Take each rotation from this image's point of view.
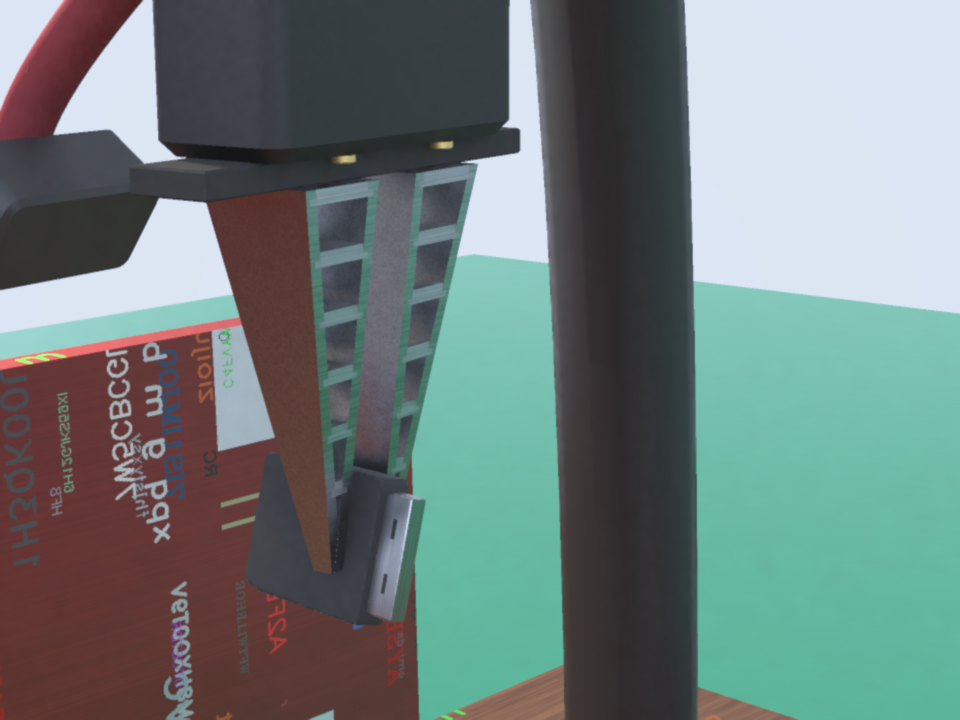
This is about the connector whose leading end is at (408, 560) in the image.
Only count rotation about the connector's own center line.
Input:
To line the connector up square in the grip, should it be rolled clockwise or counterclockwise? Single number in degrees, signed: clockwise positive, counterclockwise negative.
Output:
-15.3
